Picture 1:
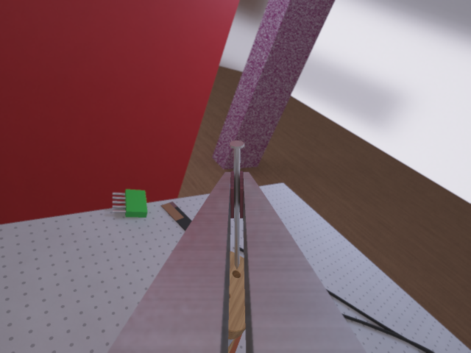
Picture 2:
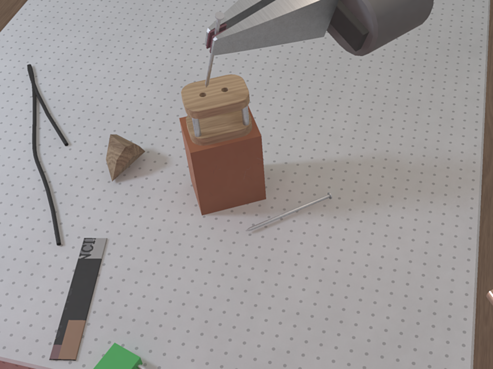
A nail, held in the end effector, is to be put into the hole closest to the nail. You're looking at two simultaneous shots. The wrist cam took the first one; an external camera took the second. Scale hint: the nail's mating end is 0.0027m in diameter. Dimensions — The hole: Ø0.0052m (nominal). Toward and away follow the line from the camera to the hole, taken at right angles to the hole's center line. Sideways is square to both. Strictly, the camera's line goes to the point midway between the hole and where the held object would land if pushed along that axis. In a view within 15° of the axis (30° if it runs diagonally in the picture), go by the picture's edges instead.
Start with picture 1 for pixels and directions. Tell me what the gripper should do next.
Tilt the nail's back end 18° right and 9° away from the camera, pivoting on its leading end. Shift the nail 1.1 mm right and 3.2 mm away from the camera. Then guide it straight in.
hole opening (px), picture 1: x=236, y=274
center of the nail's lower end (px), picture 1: x=236, y=269
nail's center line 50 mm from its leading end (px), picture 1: x=236, y=199
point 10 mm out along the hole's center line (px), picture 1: x=242, y=263
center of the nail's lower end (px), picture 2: x=206, y=87
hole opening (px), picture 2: x=202, y=94
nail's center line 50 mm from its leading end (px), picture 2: x=214, y=44
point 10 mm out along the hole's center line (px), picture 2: x=201, y=84
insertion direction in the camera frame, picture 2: [0.07, 0.68, 0.73]
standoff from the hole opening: 6.8 mm
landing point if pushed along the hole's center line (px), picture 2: x=207, y=94
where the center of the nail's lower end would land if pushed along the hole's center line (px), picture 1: x=232, y=276
